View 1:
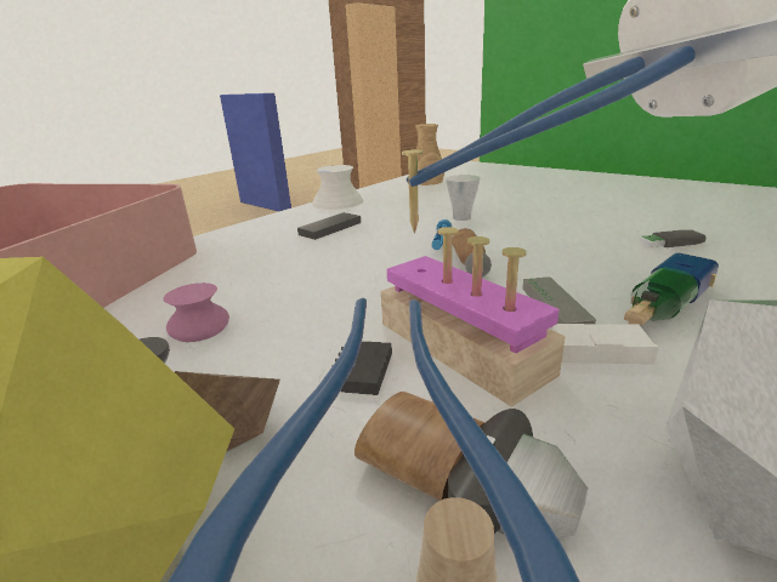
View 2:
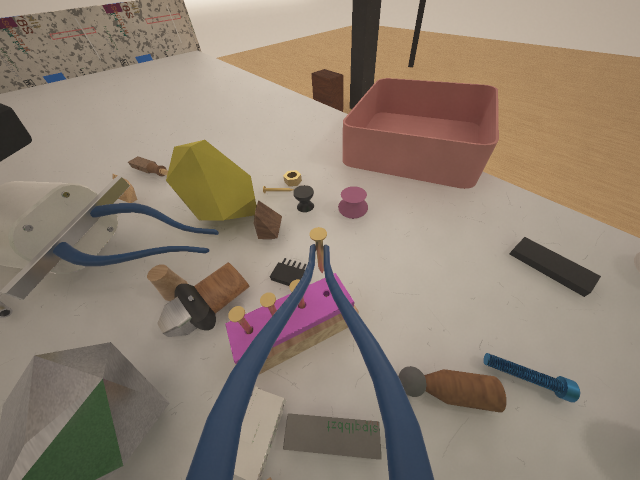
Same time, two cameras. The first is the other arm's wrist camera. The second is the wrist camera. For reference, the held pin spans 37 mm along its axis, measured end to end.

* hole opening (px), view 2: (326, 293)
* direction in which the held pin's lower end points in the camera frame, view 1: [0.05, 0.90, 0.43]
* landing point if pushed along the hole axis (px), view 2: (323, 288)
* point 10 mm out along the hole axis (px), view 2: (325, 285)
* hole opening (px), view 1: (421, 269)
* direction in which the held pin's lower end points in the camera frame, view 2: [0.06, 0.65, 0.76]
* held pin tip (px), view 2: (322, 273)
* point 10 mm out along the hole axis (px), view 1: (421, 250)
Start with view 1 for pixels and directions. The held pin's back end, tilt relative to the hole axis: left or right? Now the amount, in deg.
0°
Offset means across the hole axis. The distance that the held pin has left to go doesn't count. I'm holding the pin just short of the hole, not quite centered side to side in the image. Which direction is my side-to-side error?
Leftward.
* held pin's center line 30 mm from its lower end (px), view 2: (319, 242)
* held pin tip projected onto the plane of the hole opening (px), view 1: (415, 272)
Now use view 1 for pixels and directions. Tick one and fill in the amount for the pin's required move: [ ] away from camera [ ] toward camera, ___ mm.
Away from camera, 2.5 mm
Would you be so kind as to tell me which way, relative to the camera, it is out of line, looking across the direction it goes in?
Toward the camera
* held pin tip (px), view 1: (414, 233)
